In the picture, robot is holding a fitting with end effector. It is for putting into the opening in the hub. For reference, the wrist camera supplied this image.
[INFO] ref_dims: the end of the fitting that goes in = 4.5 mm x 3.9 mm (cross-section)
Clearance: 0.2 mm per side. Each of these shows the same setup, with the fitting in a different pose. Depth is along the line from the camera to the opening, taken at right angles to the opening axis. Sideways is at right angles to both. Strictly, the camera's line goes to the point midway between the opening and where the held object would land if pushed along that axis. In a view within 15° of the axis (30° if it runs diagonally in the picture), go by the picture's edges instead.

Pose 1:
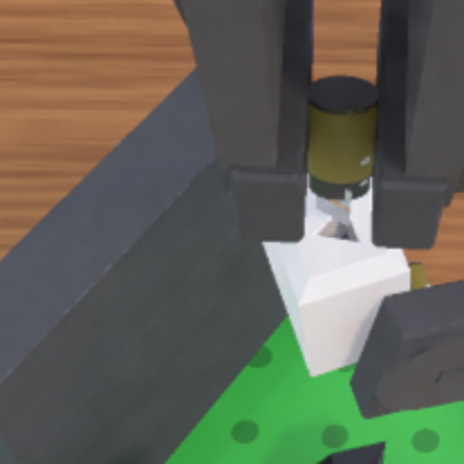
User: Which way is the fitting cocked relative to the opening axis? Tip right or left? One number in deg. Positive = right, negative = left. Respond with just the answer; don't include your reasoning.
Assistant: -3
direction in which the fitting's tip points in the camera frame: [-0.10, 0.29, 0.95]
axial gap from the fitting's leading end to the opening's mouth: 4 mm

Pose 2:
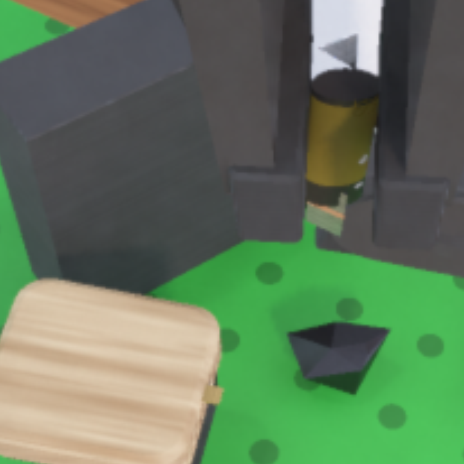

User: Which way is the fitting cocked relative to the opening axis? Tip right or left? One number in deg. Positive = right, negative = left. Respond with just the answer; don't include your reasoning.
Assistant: -2
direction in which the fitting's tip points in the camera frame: [-0.16, 0.37, 0.91]
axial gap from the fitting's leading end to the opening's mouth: 0 mm

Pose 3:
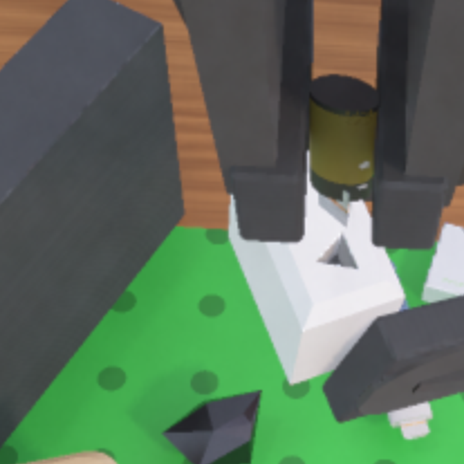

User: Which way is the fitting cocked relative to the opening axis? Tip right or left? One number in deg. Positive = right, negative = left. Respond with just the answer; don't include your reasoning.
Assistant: +5
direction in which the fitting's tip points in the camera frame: [-0.10, 0.29, 0.95]
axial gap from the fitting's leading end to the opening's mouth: 11 mm

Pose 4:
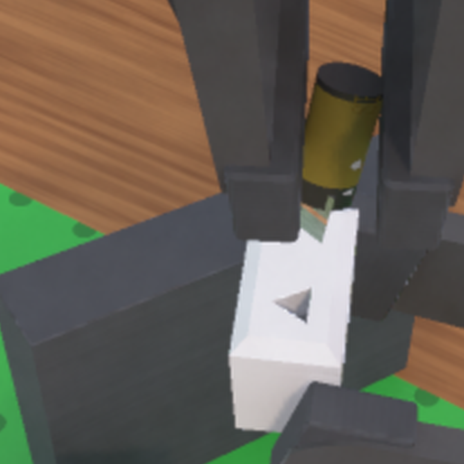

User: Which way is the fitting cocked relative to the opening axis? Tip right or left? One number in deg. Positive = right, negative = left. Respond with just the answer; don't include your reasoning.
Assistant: -7
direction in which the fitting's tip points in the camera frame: [-0.24, 0.42, 0.88]
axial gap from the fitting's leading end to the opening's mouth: 16 mm

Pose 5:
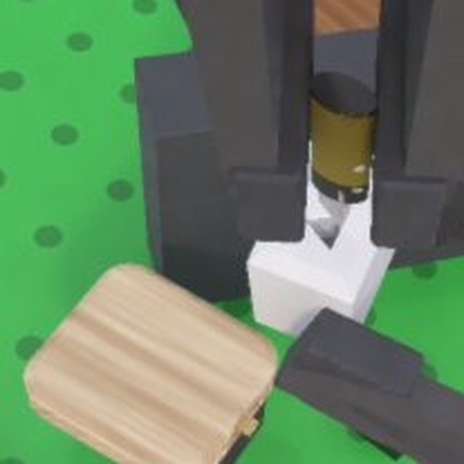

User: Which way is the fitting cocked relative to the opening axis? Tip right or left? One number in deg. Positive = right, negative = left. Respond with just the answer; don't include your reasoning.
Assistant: 0
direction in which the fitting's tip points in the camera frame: [-0.10, 0.29, 0.95]
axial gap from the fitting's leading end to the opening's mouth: 8 mm

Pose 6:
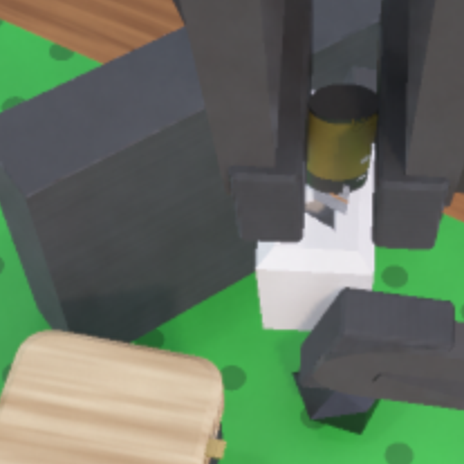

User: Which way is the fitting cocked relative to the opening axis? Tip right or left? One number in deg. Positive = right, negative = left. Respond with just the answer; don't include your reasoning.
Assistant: -2
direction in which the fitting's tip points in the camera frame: [-0.13, 0.20, 0.97]
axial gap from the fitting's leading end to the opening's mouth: 3 mm

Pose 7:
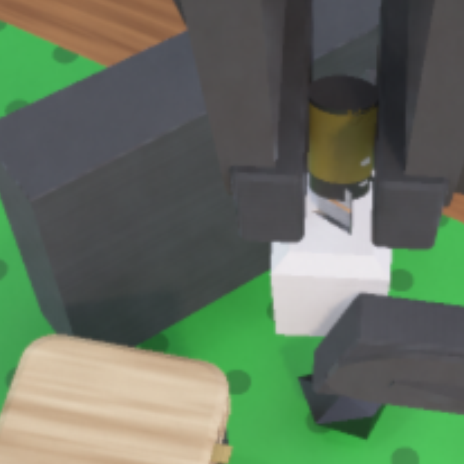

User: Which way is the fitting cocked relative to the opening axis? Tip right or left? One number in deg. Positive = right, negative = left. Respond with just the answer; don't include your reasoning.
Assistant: 0
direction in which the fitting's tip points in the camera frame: [-0.10, 0.29, 0.95]
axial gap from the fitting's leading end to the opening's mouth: 1 mm

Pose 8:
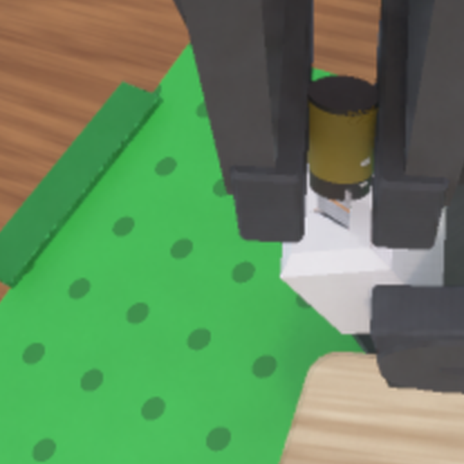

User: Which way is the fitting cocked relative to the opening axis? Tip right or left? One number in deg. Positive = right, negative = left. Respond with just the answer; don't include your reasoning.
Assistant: -17
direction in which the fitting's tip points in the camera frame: [-0.10, 0.29, 0.95]
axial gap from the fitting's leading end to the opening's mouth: 2 mm
